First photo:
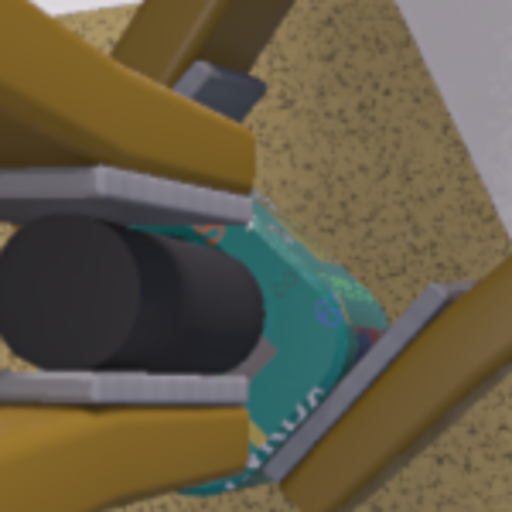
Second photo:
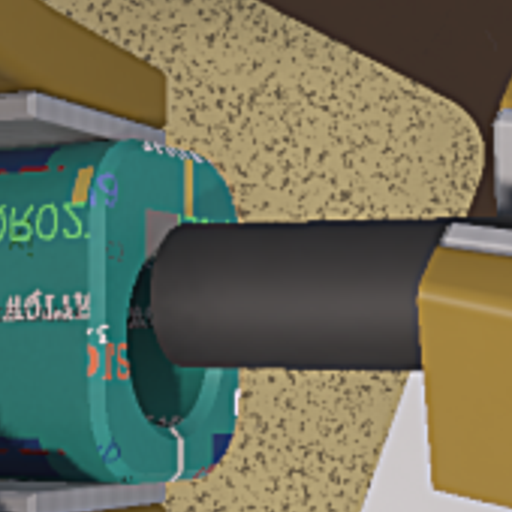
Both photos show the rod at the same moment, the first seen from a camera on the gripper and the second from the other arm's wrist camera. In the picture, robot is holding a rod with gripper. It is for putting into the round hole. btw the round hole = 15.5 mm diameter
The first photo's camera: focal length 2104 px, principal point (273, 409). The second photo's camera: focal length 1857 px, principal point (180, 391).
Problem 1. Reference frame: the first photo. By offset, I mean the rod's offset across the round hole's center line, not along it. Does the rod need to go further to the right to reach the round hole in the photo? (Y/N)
N
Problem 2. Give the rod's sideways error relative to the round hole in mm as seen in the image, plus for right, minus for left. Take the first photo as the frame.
+5.0 mm
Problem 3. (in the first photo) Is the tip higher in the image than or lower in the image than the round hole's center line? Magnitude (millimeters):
lower, 0.2 mm
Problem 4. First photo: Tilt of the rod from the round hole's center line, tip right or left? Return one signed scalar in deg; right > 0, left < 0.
1
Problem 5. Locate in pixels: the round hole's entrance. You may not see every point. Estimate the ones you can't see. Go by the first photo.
(159, 312)
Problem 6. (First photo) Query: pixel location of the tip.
(202, 313)
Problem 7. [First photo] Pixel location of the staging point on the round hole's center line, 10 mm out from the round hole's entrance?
(130, 308)
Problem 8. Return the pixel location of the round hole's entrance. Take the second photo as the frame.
(177, 340)
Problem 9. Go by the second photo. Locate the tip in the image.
(185, 295)
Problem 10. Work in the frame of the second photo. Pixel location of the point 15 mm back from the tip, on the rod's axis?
(346, 295)
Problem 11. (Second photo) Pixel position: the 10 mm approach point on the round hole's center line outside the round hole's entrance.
(278, 339)
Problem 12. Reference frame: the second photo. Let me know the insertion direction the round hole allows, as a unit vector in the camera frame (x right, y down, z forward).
[-0.87, 0.00, 0.49]
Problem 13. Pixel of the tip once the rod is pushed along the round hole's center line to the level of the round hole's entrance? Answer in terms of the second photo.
(158, 296)
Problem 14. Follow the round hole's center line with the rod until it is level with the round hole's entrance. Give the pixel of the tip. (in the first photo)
(209, 314)
